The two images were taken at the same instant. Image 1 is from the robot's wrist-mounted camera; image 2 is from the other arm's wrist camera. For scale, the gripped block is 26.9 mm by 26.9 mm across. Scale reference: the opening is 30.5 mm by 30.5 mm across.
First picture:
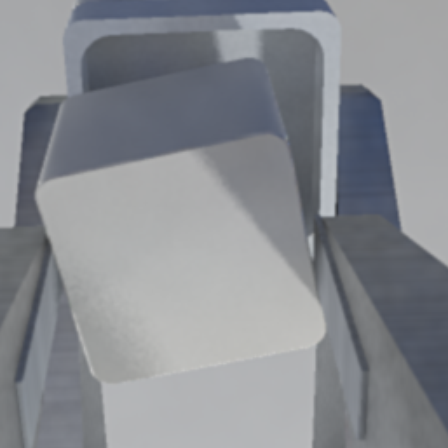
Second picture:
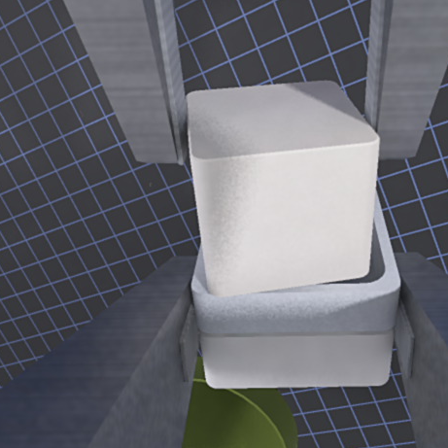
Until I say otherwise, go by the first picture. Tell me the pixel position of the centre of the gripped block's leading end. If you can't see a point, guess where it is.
(182, 170)
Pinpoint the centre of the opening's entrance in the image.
(204, 144)
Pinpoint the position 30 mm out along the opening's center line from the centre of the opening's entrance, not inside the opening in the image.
(214, 262)
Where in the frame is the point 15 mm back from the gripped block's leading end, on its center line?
(183, 225)
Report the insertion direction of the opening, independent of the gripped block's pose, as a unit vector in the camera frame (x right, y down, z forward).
[0.00, -0.40, 0.91]
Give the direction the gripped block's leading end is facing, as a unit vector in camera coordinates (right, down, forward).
[0.00, -0.40, 0.91]
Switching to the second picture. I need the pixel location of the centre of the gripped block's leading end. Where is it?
(278, 240)
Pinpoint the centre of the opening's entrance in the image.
(295, 230)
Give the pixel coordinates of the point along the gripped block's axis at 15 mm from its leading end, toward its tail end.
(275, 167)
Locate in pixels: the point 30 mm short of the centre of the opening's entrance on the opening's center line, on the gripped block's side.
(292, 74)
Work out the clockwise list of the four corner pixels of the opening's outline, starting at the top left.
(222, 190), (366, 188), (389, 283), (202, 286)
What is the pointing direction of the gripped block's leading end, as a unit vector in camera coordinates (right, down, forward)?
[0.01, 0.84, 0.54]
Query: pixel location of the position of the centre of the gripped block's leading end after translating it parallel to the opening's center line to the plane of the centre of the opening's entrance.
(278, 241)
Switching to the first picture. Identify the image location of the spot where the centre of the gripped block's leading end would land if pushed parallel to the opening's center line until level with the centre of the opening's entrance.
(182, 169)
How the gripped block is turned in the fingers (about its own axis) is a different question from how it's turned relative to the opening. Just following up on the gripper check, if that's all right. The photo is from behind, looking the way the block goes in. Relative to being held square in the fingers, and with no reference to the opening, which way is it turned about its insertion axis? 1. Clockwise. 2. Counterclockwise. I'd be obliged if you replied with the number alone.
2
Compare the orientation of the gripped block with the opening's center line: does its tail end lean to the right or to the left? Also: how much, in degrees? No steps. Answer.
0.0°
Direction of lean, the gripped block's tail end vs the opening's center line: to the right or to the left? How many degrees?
0.0°
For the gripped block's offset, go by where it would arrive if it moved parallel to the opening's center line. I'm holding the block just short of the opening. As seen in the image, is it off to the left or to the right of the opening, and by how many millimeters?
To the left, 3.1 mm
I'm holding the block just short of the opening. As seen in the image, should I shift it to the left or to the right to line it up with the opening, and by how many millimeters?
To the right, 3.1 mm
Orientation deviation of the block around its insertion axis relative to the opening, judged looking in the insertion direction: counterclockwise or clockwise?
counterclockwise
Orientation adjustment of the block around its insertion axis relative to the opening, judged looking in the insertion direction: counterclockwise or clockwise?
clockwise
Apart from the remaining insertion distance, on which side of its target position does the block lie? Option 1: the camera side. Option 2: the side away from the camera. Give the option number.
2
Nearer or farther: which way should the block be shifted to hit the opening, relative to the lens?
Nearer
